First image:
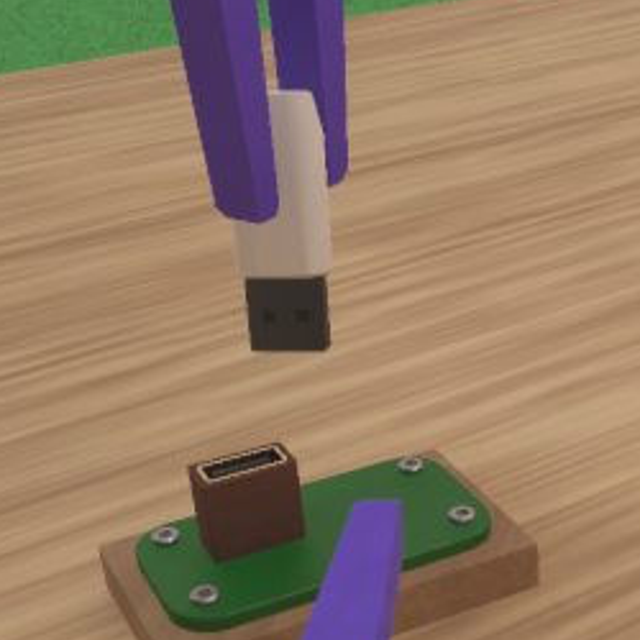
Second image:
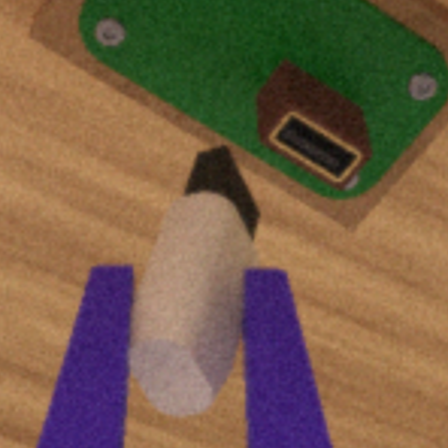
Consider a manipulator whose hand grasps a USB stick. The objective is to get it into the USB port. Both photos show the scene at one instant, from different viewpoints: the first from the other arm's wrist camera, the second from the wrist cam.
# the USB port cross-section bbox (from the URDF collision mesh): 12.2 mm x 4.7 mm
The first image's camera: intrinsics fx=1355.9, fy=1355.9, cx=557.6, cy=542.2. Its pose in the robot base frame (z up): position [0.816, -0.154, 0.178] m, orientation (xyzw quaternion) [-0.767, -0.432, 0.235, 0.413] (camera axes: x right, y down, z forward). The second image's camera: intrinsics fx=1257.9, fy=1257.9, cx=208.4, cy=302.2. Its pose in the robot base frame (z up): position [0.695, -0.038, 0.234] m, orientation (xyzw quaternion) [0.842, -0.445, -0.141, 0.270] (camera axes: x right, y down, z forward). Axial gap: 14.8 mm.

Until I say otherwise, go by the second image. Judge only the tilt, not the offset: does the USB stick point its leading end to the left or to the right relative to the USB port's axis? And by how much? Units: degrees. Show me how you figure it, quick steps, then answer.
Leading end at (229, 183)
30 mm back along its center line: (185, 328)
If it were straight, that would be at (233, 312)
The difference has a component of 50.3 px to the left
At about 8.51 px/mm, that's 50.3 / 8.51 = 5.9 mm
Its rear end leans asin(5.9 / 30) = 11° that way, so its leading end points to the right
Answer: Right, 11°

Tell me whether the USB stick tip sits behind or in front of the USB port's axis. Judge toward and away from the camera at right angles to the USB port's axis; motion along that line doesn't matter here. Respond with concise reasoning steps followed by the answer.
The second image: leading end at (229, 183), USB port at (315, 147)
The first image: leading end at (291, 349), USB port at (242, 464)
Let g be the gap along the axis, d the offset away from the second image's camera, and s the offset to the right in the second image
s ≈ -12.5 mm
In the second image it looks 2.9 mm out along the axis: 0.48 g + 0.87 d + 0.06 s = 2.9
In the first image it looks 17.0 mm out along the axis: 0.87 g + 0.27 d - 0.41 s = 17.0
Solving: g = 14.9 mm, d = -4.0 mm
Answer: In front

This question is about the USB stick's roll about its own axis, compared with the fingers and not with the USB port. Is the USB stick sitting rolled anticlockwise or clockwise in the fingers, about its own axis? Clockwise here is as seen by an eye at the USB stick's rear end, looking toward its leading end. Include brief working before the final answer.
Across its leading end, its midline runs from (214, 187) to (244, 179)
Square in the fingers, that would run from (213, 181) to (245, 185)
So it's rolled about 26° anticlockwise
Answer: Anticlockwise

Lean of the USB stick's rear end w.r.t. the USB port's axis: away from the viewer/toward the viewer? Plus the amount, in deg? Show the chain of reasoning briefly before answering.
Leading end at (229, 183)
30 mm back along its center line: (185, 328)
If it were straight, that would be at (233, 312)
The difference has a component of 14.7 px away from the viewer
At about 6.89 px/mm, that's 14.7 / 6.89 = 2.1 mm
Its rear end leans asin(2.1 / 30) = 4° that way, so its leading end points toward the viewer
Answer: Away, 4°

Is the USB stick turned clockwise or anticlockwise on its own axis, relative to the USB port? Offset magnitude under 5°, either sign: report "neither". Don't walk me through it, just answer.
Clockwise

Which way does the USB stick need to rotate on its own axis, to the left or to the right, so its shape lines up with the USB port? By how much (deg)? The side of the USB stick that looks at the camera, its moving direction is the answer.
Left, 32°

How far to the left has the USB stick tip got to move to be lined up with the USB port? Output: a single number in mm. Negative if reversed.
-12.5
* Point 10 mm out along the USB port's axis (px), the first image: (233, 407)
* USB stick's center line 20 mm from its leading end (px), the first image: (280, 220)
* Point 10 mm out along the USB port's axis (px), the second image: (321, 181)
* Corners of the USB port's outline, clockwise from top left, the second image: (291, 114), (358, 156), (339, 179), (272, 138)
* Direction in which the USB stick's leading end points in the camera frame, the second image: [0.19, -0.64, 0.74]
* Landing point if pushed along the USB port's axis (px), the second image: (228, 131)
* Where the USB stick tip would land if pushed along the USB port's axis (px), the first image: (301, 431)

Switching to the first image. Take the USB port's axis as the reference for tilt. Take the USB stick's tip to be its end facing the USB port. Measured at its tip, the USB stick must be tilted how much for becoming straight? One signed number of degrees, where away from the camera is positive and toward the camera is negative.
+12°

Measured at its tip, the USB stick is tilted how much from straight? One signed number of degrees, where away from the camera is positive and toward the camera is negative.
-12°
